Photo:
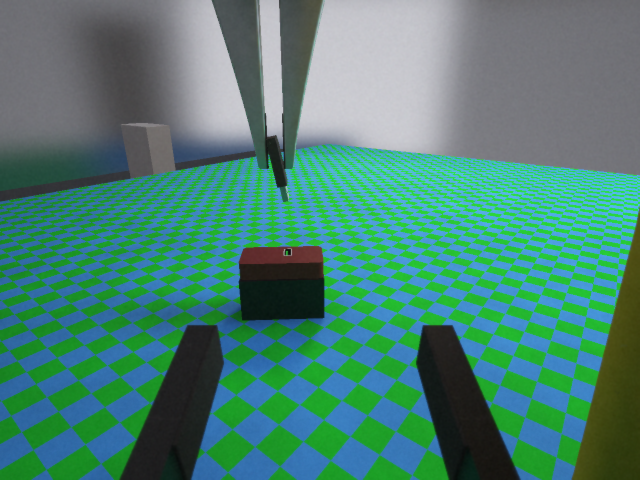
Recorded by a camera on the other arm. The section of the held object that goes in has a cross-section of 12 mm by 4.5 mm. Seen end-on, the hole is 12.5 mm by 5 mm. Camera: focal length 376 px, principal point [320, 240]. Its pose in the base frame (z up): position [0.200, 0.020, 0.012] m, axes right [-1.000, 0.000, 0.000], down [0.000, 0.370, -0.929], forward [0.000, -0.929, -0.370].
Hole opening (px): [287, 252]
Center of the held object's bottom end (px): [286, 199]
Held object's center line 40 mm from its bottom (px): [273, 147]
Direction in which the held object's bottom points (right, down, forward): [0.19, 0.90, 0.39]
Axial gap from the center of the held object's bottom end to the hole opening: 42.2 mm
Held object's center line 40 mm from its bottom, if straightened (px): [284, 145]
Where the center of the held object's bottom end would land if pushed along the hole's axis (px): [287, 250]
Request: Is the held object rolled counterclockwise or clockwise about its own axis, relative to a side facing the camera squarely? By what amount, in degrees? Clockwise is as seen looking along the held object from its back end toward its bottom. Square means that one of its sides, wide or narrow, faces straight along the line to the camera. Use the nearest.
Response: Can't tell exactly from this view: somewhere between 27° clockwise and 3° counterclockwise. A closer look or another angle would help.
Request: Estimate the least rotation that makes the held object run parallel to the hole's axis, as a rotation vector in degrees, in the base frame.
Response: [2, -11, 0]
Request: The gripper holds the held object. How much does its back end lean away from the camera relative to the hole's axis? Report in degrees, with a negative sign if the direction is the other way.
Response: -1
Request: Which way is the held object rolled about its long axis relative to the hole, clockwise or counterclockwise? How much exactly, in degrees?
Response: Hard to tell from this view: somewhere between 6° clockwise and 24° counterclockwise. I'd look again from closer, or from another side.
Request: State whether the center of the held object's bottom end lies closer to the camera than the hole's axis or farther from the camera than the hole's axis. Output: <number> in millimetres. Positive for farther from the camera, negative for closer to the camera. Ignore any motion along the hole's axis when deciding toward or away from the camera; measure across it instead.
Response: 3.9
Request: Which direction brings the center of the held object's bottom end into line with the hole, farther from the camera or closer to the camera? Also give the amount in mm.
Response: Closer, 3.9 mm
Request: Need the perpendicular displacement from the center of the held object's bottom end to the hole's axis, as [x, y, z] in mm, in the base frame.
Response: [-0.2, 3.9, 0.0]
